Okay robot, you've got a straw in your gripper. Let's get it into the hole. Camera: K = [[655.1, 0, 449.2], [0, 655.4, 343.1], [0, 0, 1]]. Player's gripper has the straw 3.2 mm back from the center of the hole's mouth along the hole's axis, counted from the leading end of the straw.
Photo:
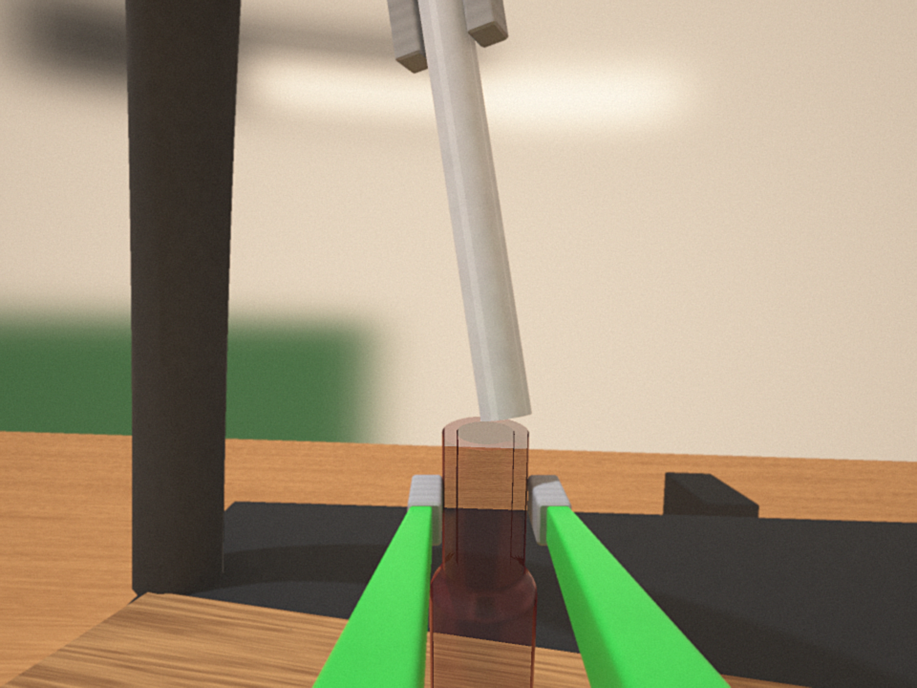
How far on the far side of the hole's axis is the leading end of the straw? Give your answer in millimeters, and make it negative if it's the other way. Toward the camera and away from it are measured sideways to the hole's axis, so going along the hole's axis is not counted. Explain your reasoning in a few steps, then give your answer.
Tip at (506, 417), hole at (485, 432)
Gap along the axis ≈ 3.2 mm
Pushed straight in, it lands at (506, 431)
Its miss has a component of 1.6 px farther from the camera
Scale that way ≈ 1.87 px/mm
Offset = 1.6 / 1.87 = 0.9 mm
Answer: 0.9
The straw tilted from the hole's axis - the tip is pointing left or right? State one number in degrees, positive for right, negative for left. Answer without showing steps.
10
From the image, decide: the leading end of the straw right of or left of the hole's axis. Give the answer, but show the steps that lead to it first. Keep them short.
Tip at (506, 417), hole at (485, 432)
Gap along the axis ≈ 3.2 mm
Pushed straight in, it lands at (506, 431)
Its miss has a component of 20.5 px right
Scale that way ≈ 4.81 px/mm
Offset = 20.5 / 4.81 = 4.3 mm
Answer: right
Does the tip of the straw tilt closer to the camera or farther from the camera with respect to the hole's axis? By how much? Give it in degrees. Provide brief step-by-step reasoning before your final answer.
If it were straight, the straw would be seen about 69° from end-on
It's seen about 85° from end-on
Its rear end leans 85 - 69 = 16° farther from the camera, so its tip points closer to the camera
Answer: closer, 16°
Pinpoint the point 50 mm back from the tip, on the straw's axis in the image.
(470, 181)
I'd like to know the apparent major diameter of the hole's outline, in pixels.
58 px
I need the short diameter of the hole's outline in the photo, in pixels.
23 px
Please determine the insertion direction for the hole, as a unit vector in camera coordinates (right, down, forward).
[0.00, 0.97, 0.26]
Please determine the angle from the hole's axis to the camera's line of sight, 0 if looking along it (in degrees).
67°
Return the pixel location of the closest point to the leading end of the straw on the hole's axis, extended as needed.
(485, 418)
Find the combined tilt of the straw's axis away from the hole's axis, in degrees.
19°
